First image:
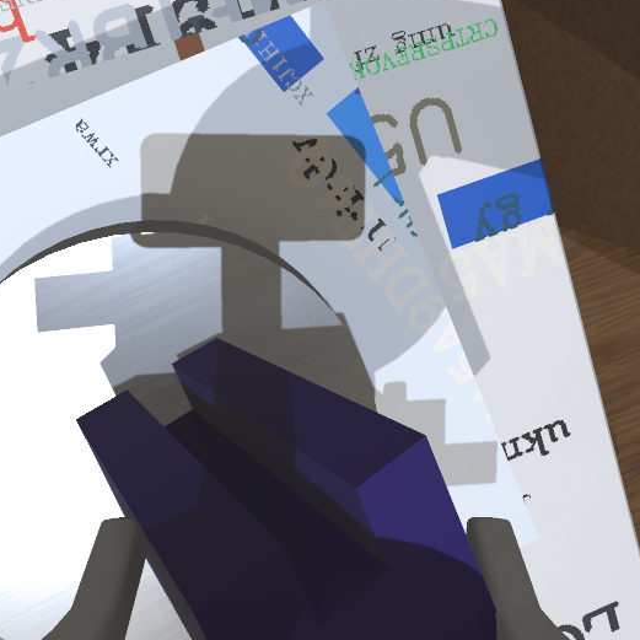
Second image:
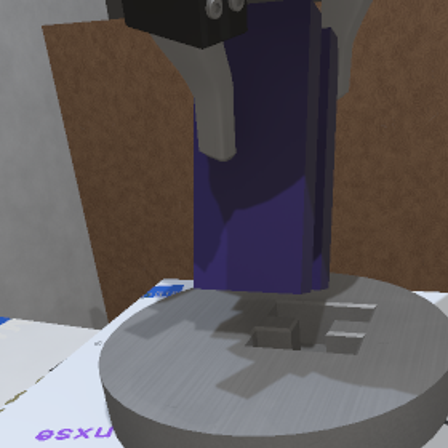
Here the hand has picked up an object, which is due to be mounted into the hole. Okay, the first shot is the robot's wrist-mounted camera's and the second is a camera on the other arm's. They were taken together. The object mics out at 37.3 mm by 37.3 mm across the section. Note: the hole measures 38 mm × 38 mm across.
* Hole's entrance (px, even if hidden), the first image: (204, 476)
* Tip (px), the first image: (181, 442)
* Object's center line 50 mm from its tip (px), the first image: (264, 525)
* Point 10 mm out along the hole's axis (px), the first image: (205, 496)
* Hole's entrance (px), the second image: (311, 324)
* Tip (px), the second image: (264, 288)
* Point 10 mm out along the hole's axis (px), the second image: (310, 298)
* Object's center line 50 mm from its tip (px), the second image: (268, 139)
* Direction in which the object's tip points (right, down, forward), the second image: [-0.03, 0.98, 0.19]
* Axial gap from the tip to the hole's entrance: 12.2 mm
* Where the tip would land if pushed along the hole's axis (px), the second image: (267, 320)
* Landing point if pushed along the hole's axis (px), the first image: (181, 420)
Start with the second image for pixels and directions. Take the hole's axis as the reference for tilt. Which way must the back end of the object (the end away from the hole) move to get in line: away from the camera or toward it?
Toward it
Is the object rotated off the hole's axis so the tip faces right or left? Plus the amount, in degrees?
Left, 6°
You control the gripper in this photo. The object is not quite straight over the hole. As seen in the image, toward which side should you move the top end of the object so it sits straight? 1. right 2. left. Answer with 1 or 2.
2
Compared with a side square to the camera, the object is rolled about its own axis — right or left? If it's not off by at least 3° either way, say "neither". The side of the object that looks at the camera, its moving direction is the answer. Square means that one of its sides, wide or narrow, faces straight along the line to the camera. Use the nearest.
Left
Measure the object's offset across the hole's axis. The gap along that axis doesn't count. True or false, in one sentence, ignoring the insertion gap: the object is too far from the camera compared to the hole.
True, it is too far from the camera.
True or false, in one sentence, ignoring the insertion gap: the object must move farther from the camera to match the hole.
False, it must not move farther from the camera.
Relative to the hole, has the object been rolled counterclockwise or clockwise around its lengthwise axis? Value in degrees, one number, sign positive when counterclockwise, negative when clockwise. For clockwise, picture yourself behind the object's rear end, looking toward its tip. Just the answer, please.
-1
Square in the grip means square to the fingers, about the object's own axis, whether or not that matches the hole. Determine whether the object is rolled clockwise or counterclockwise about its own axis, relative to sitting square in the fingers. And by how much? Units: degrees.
Counterclockwise, 25°
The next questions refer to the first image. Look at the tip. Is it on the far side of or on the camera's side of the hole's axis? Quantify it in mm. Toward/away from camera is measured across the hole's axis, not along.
Camera's side, 15.9 mm
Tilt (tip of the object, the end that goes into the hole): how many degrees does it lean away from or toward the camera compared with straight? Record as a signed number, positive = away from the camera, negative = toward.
8°
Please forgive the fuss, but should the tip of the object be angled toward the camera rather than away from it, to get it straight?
Yes
